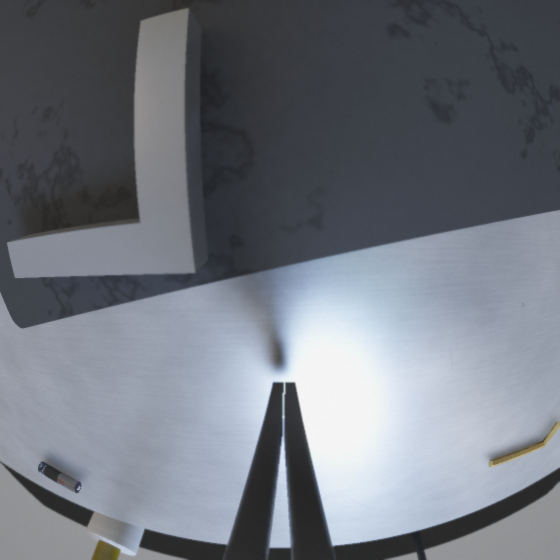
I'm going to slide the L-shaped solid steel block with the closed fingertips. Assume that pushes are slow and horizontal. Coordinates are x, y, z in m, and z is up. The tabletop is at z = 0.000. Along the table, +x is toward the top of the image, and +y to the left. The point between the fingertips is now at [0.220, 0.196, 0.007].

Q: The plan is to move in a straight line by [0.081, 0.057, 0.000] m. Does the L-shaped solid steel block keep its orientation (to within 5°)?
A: No.
